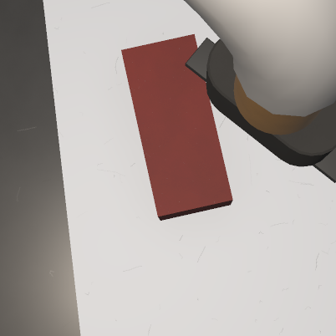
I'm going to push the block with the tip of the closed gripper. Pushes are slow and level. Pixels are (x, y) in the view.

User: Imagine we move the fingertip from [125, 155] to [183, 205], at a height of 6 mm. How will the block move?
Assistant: It slides, and turns counterclockwise by about 20° (seen from above).
